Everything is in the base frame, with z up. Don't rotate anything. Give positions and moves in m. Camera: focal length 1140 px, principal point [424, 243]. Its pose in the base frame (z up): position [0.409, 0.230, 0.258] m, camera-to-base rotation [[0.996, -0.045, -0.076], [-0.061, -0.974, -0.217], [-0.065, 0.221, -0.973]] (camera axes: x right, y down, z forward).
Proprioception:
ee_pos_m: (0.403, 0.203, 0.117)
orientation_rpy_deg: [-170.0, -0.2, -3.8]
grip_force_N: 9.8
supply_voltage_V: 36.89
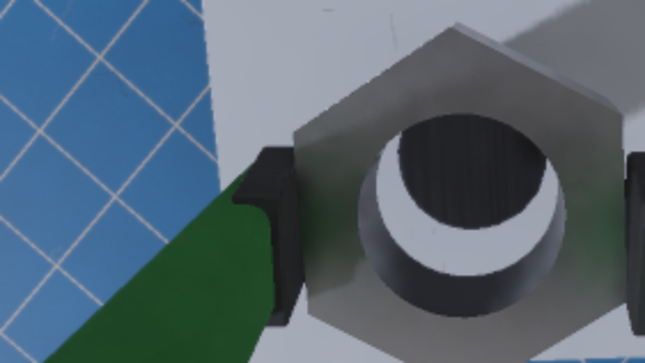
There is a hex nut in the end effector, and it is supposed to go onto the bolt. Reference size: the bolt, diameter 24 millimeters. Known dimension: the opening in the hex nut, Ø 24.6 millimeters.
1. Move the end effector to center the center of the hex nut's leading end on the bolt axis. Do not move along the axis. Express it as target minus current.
(0.000, 0.000, 0.000)
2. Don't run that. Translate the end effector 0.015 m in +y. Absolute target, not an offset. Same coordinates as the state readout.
(0.403, 0.218, 0.117)
